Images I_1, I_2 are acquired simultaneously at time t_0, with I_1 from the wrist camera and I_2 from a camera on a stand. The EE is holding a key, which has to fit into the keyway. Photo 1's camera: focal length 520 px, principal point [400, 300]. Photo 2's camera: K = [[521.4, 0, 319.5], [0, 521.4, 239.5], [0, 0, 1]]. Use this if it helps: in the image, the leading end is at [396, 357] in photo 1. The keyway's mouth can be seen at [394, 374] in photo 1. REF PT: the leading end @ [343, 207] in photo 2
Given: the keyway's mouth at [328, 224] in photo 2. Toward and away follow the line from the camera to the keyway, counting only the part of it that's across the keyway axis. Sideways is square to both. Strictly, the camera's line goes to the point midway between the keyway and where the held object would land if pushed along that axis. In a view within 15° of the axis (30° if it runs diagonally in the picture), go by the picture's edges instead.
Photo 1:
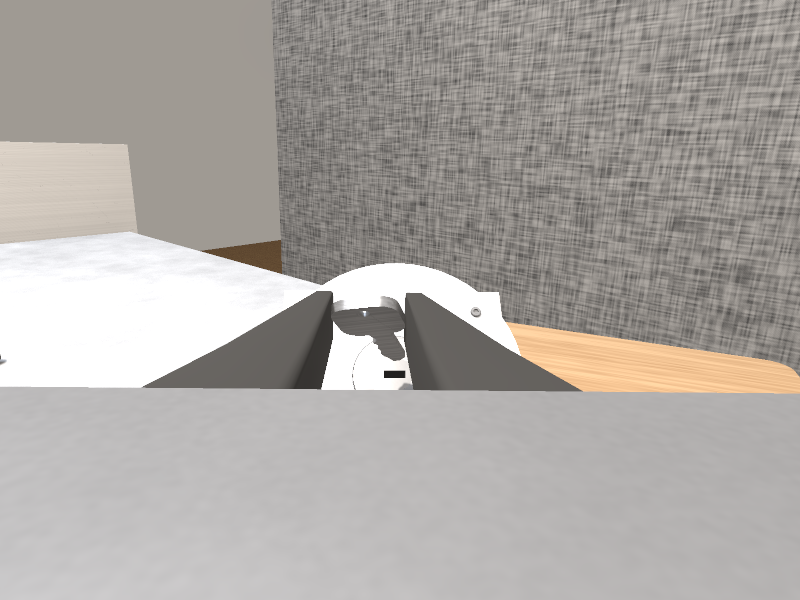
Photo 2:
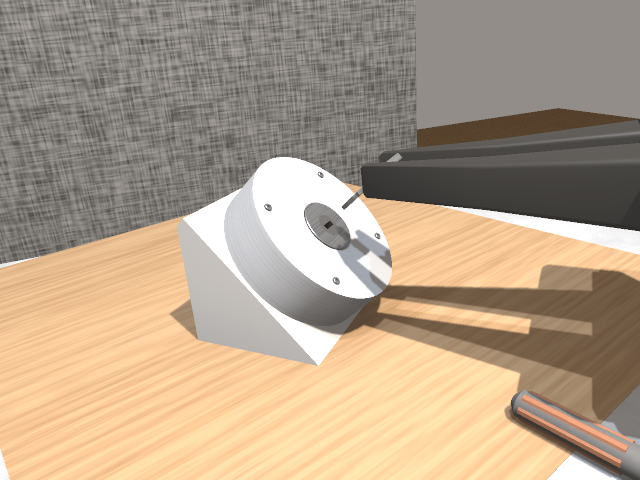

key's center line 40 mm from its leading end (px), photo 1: [364, 311]
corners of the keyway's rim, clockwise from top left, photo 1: [383, 370], [405, 370], [405, 377], [383, 378]
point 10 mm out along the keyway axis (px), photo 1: [396, 364]
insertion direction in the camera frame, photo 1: [-0.06, 0.46, 0.89]
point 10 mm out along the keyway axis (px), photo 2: [340, 213]
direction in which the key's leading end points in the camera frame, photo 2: [-0.47, 0.44, 0.77]
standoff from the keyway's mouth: 14 mm
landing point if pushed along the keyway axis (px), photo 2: [327, 223]
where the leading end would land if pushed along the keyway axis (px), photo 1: [394, 371]
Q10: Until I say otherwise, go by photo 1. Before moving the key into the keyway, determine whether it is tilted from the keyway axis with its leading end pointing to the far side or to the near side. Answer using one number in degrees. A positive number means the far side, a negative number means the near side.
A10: +4
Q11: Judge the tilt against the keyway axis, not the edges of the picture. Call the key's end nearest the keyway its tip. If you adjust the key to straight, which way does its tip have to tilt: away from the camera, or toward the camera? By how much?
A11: Toward the camera, 4 degrees
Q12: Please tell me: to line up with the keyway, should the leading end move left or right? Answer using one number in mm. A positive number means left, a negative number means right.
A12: 0
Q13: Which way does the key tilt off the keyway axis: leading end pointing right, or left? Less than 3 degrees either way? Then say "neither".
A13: right
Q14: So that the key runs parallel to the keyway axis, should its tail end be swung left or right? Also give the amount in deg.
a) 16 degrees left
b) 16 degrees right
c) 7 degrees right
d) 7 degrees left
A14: b
